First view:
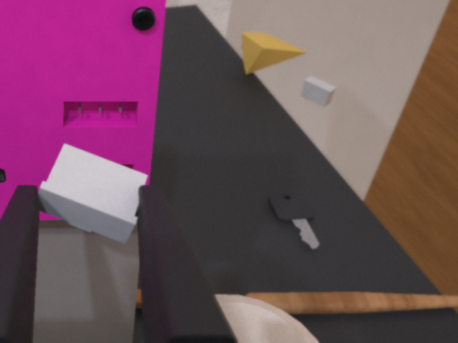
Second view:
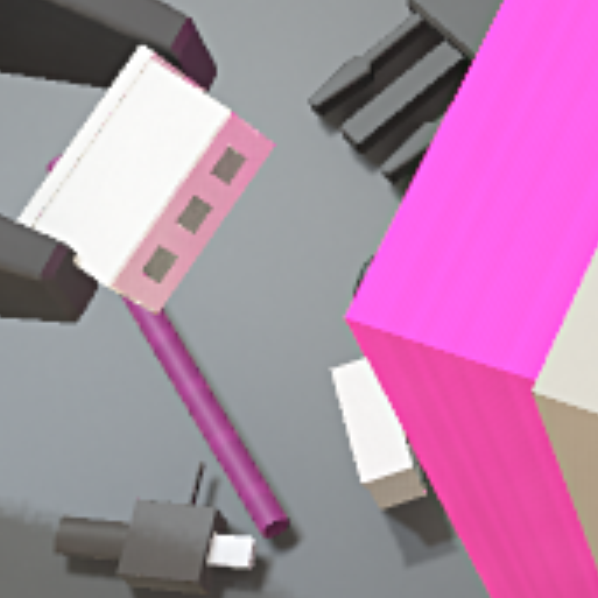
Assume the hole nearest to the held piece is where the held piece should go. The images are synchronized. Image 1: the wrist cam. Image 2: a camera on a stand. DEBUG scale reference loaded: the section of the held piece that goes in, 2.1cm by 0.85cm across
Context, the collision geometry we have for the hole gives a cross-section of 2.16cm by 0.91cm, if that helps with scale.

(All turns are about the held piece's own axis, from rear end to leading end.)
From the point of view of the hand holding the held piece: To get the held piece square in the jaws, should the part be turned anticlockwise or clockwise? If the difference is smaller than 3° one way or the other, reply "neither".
anticlockwise
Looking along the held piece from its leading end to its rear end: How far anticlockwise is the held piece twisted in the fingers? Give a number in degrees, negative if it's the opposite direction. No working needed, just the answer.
12
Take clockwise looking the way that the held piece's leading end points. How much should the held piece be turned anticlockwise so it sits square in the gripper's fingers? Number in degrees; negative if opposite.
12
